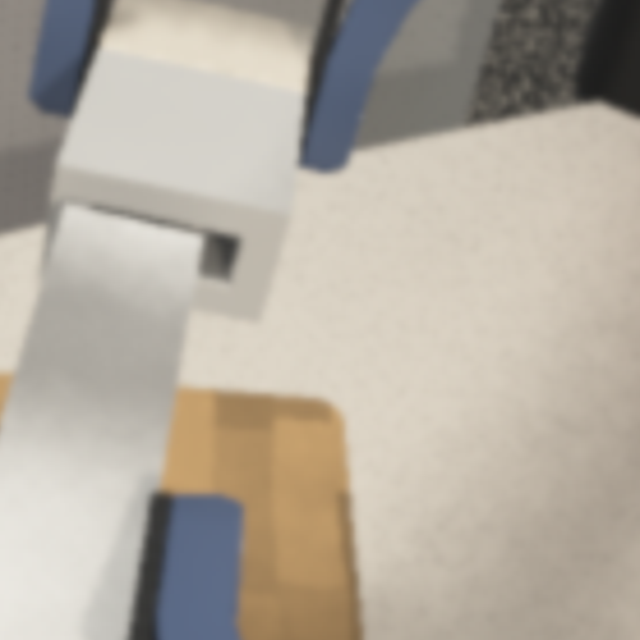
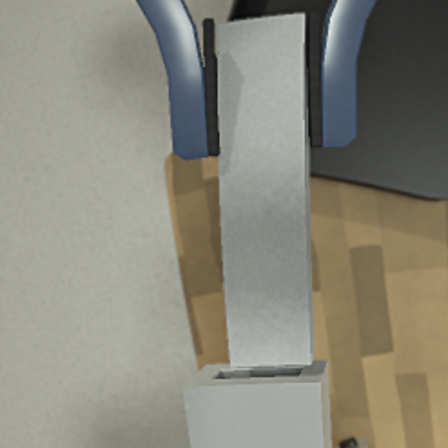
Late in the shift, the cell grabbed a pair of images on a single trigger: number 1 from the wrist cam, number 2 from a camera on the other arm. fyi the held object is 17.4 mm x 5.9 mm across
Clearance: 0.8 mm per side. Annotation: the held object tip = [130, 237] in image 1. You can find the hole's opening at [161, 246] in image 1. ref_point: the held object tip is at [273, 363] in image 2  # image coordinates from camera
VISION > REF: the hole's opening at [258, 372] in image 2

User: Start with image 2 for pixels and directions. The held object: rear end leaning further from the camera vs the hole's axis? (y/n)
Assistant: Yes
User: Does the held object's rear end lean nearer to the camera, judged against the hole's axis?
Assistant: No
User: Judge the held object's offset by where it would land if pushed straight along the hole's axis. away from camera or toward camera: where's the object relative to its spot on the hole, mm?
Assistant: toward camera, 3 mm
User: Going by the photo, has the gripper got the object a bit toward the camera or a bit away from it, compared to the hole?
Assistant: A bit toward the camera, 3 mm.
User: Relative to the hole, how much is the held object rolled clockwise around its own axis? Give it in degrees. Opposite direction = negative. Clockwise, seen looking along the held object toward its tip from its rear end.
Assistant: 2
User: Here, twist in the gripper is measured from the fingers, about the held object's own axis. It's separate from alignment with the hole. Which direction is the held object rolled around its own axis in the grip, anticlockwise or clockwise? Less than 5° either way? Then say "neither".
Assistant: Clockwise
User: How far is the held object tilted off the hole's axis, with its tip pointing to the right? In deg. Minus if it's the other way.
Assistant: 0
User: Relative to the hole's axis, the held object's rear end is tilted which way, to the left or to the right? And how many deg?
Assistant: 0°
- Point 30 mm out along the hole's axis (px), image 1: [126, 405]
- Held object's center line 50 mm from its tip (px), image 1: [59, 545]
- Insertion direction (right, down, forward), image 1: [0.02, -0.71, 0.70]
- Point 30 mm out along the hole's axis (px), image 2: [249, 236]
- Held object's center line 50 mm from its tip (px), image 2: [263, 129]
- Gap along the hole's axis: 3 mm
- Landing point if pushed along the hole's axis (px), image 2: [273, 374]
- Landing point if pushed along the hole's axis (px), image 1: [133, 225]
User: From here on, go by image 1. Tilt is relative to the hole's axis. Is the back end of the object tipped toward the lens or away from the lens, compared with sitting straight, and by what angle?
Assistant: Away from the lens, 2°
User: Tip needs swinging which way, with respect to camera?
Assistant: Away from the camera.
